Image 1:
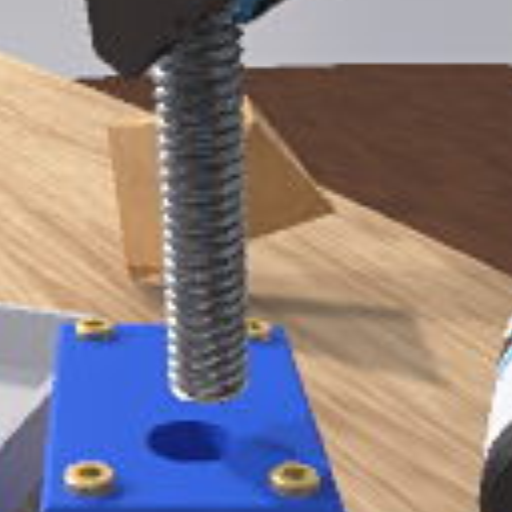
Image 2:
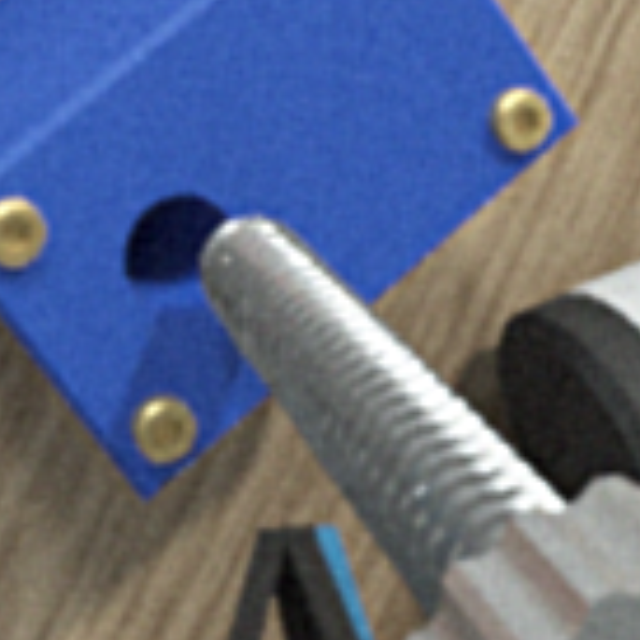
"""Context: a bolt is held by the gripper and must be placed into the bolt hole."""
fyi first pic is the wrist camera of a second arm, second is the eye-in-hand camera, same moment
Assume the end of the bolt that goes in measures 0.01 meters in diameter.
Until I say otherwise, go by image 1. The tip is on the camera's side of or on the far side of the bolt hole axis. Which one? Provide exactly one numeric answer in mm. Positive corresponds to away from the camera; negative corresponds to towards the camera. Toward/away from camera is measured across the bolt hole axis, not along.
4
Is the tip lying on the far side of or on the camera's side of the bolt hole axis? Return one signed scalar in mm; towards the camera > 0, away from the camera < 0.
-4
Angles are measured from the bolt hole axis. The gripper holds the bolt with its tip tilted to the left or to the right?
The tip is tilted to the right.
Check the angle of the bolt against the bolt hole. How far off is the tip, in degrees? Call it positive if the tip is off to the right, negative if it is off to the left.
+4°
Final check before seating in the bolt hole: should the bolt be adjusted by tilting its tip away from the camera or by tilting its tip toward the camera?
It should be adjusted by tilting its tip 7° toward the camera.
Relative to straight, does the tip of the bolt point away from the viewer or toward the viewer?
away
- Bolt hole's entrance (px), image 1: (190, 441)
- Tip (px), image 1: (209, 386)
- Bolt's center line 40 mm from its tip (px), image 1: (198, 76)
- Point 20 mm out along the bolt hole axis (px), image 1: (197, 290)
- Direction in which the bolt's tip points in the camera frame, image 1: [0.04, 0.78, 0.62]
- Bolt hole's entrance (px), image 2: (181, 254)
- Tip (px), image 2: (253, 270)
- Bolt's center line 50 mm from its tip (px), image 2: (549, 622)
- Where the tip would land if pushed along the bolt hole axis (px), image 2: (225, 247)
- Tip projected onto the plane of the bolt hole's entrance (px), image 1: (207, 427)
